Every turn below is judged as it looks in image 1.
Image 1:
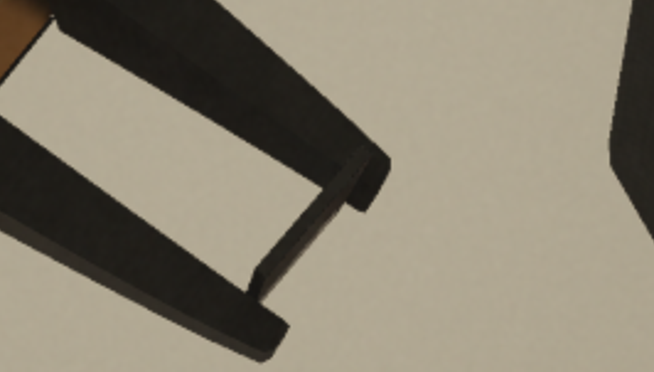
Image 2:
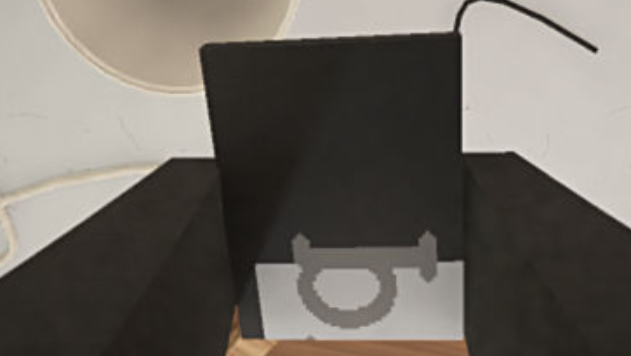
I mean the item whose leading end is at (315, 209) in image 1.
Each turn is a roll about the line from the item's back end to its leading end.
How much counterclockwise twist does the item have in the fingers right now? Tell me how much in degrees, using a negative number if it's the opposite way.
-6

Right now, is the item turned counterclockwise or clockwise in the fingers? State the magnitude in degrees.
clockwise, 6°

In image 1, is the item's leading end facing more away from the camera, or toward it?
toward
